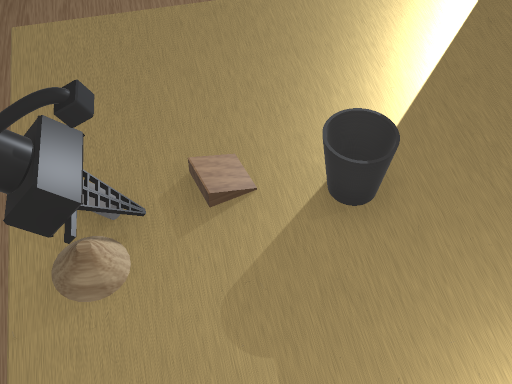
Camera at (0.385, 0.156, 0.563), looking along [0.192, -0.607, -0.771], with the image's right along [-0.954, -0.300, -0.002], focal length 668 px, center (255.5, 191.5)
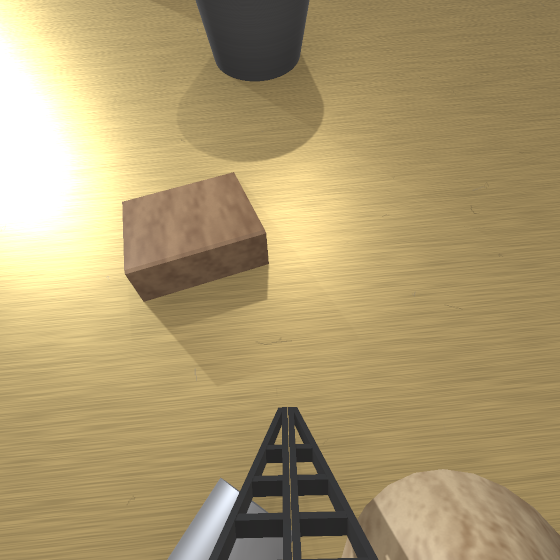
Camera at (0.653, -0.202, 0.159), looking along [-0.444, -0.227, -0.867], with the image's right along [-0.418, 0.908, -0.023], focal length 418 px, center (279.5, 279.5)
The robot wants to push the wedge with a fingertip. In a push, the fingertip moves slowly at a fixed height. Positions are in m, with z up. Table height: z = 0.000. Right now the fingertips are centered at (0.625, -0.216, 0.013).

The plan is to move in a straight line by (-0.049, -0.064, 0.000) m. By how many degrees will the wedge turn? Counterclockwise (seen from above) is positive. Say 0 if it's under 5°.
0

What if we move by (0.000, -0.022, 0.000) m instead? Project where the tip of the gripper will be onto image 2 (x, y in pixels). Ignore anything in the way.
(230, 386)

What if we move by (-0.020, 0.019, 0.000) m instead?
(359, 383)

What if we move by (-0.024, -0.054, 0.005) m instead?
(186, 292)
